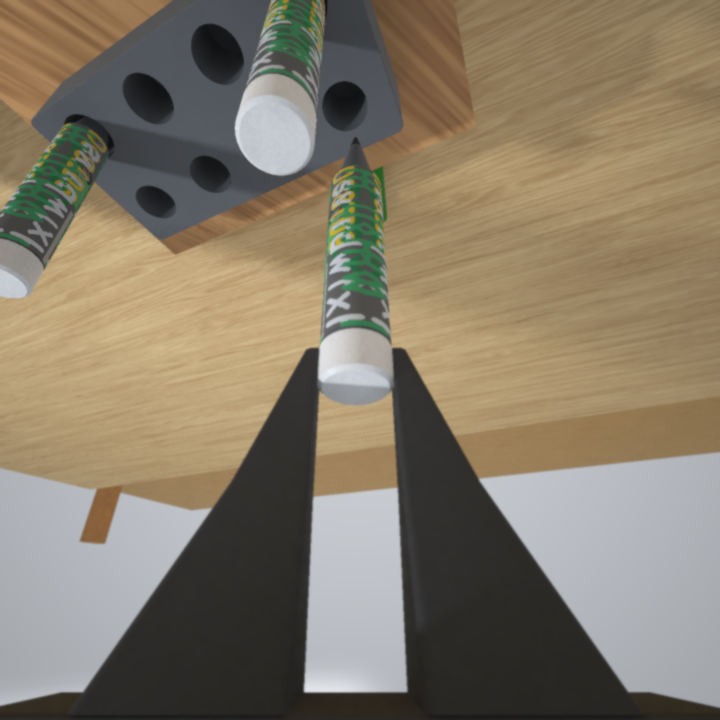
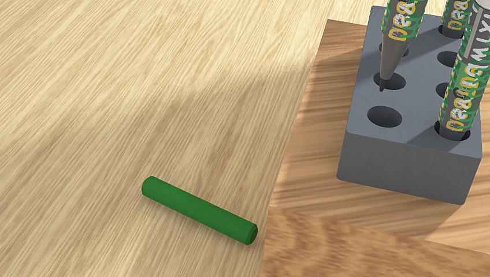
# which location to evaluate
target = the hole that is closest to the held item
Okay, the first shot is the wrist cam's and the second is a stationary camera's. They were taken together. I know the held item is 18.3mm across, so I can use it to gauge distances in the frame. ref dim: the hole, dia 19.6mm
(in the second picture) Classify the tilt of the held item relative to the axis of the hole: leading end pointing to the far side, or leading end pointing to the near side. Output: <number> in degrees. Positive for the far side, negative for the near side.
0
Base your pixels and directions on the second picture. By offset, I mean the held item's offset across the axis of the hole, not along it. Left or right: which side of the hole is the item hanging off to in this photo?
left
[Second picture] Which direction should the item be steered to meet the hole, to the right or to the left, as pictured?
It should be steered to the right.
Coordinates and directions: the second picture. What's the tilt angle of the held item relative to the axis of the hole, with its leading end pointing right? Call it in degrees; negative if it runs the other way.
-3
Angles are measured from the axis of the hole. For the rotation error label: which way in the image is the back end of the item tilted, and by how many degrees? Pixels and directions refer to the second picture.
Right, 3°
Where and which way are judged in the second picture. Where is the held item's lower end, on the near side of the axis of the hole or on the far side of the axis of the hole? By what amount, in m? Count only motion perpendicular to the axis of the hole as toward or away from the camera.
0.0027 m to the near side
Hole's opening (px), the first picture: (344, 107)
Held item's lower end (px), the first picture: (355, 139)
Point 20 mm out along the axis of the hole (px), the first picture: (344, 132)
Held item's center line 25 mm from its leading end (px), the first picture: (355, 172)
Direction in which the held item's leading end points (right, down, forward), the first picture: [0.00, -0.83, 0.56]
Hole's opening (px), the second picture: (384, 116)
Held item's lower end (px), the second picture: (381, 90)
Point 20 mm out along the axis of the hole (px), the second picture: (391, 87)
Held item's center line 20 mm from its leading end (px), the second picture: (390, 59)
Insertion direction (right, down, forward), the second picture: [-0.06, 0.77, 0.63]
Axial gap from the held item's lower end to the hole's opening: 0.0181 m
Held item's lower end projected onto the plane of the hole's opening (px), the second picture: (374, 117)
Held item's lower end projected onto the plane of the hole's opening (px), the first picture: (355, 116)
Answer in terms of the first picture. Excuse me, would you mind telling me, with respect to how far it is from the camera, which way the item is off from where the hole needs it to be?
Too far from the camera
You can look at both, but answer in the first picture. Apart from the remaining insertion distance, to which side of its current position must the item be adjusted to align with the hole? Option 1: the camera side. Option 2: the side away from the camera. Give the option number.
1
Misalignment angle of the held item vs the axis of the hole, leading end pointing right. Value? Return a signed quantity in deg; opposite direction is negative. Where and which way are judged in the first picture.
1
